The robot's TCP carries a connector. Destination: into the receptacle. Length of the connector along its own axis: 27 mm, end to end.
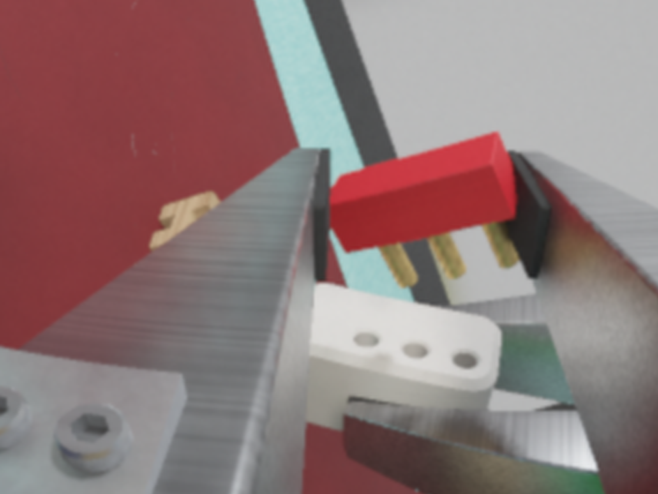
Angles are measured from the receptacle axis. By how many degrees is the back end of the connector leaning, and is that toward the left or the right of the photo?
29°, toward the left.

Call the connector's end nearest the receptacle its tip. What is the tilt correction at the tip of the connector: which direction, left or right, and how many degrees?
Left, 29°

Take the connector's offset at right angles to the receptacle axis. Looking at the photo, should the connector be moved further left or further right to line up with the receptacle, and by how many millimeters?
Further left, 6.1 mm

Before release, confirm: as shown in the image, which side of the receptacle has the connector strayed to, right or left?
Right

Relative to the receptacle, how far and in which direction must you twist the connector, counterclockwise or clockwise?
Twist it 3° counterclockwise.

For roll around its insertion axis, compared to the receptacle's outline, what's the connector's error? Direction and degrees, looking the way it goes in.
Clockwise 3°

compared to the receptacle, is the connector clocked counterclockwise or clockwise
clockwise

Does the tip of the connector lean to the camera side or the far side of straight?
It leans to the far side, by 9°.

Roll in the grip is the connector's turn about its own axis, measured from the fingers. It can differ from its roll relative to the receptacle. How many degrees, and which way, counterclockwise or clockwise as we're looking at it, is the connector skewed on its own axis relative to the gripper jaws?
19 degrees clockwise

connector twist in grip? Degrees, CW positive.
+19°

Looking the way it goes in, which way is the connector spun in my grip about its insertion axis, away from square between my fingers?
Clockwise
